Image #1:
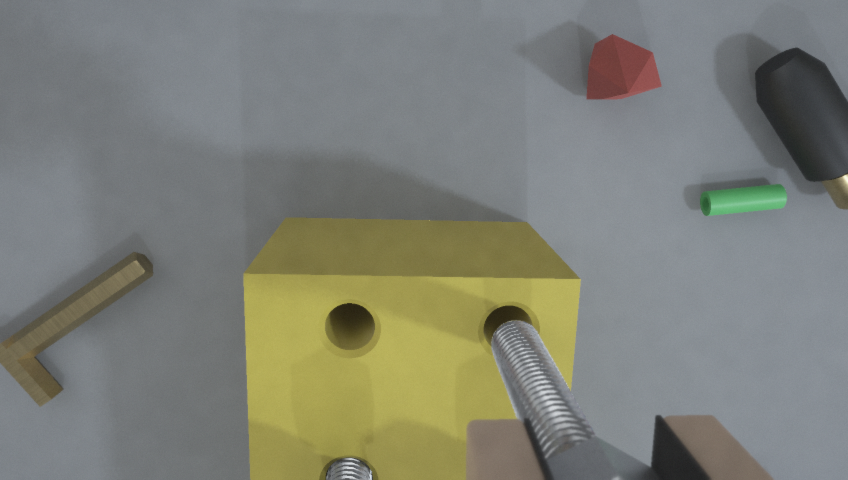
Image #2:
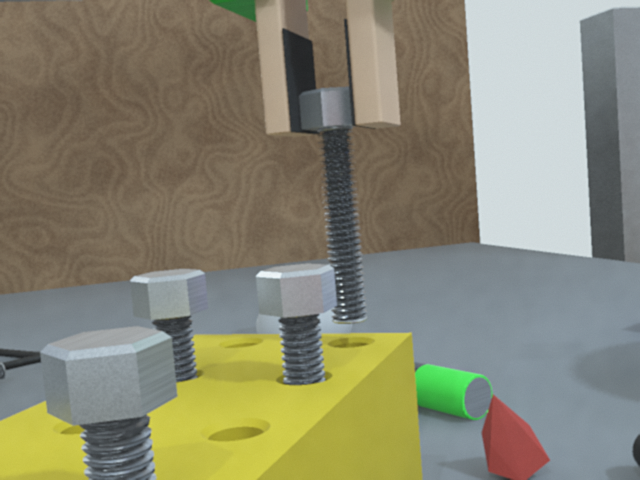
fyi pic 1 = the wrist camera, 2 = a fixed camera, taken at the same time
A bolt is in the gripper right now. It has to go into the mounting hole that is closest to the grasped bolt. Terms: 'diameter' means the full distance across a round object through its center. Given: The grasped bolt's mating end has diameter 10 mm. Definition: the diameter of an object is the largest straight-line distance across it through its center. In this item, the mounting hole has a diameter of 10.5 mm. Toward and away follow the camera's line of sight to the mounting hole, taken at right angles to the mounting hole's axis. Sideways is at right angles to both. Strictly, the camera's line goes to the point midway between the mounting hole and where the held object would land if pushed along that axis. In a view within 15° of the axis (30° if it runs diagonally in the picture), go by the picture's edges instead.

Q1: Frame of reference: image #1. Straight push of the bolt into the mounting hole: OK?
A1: Yes. It's lined up and straight, so slide it straight in.
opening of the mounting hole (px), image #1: (509, 331)
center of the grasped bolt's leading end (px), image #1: (514, 342)
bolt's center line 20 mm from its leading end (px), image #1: (535, 385)
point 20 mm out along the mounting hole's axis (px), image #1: (527, 371)
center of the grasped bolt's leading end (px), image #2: (349, 320)
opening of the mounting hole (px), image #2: (351, 342)
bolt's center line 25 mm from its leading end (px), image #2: (342, 229)
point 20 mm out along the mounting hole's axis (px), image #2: (345, 270)
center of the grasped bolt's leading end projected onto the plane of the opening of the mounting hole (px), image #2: (351, 342)
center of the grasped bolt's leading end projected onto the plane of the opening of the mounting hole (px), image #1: (509, 331)
